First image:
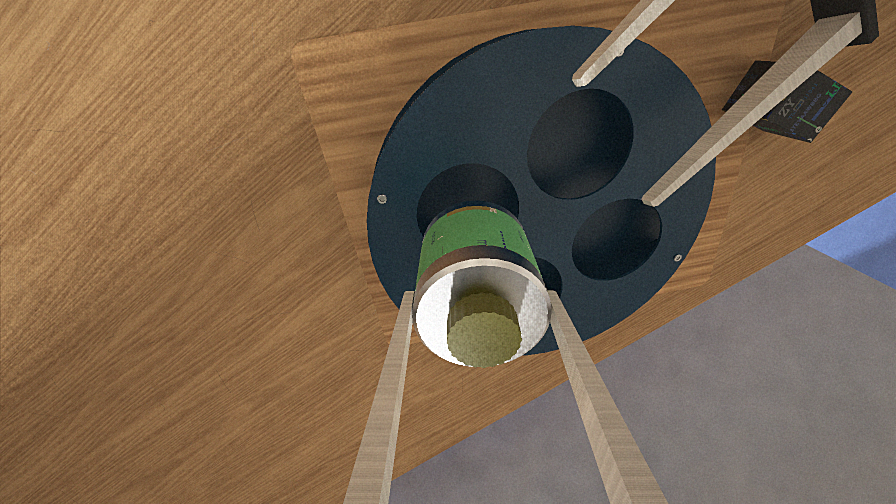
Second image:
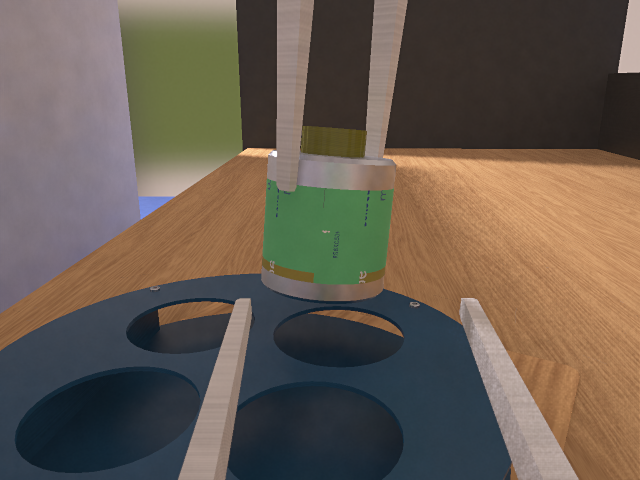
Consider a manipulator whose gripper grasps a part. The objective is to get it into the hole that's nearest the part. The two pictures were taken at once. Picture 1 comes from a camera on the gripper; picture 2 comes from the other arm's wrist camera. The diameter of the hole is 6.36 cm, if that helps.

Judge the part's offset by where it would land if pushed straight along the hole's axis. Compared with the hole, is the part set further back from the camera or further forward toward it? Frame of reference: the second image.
Further back

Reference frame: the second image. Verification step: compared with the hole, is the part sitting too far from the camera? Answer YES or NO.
YES

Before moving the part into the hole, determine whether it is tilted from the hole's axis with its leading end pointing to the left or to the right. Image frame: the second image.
Left

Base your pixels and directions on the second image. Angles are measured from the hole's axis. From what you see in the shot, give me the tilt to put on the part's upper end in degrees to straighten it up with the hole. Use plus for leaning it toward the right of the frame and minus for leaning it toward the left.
-5°

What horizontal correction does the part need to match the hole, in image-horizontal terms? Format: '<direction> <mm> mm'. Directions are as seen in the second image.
right 8.2 mm

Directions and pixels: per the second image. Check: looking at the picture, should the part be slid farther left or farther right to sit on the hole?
Farther right

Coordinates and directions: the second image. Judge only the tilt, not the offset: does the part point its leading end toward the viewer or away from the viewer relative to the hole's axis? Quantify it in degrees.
Toward, 5°
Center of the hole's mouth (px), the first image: (468, 214)
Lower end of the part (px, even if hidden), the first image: (474, 247)
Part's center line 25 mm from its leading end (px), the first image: (476, 271)
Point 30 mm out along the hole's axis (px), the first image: (477, 237)
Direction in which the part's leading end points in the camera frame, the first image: [-0.01, -0.50, 0.87]
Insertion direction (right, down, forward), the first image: [-0.13, -0.50, 0.86]
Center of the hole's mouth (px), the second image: (338, 333)
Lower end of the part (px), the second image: (321, 285)
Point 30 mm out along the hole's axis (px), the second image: (339, 275)
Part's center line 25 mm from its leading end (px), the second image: (326, 235)
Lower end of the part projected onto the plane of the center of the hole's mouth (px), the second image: (321, 326)
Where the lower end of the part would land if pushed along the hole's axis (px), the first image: (468, 229)

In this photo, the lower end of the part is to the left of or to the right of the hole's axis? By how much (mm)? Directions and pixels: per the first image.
Left, 3.7 mm

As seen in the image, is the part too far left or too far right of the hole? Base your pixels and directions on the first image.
Too far left

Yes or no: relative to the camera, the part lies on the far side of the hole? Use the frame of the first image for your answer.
Yes
